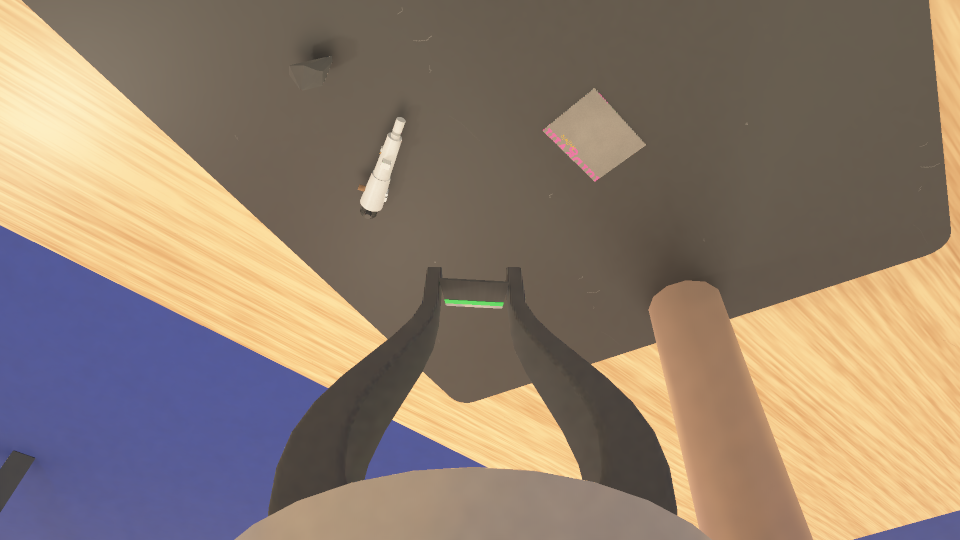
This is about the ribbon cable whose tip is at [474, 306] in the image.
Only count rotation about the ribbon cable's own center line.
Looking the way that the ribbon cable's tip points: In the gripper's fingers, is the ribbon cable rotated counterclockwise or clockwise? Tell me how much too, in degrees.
Clockwise, 3 degrees
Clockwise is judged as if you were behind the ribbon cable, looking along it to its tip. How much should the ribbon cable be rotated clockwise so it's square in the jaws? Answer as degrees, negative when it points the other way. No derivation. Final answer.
-3
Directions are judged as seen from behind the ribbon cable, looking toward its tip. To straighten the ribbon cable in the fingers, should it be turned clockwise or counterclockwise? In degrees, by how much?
Counterclockwise, 3 degrees
